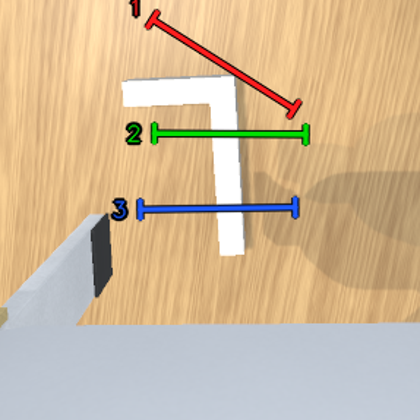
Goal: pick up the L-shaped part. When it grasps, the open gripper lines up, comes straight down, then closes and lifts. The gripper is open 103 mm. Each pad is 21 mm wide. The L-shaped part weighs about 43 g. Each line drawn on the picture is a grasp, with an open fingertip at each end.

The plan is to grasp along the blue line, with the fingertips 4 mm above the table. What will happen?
It's held firmly, and lifts cleanly.
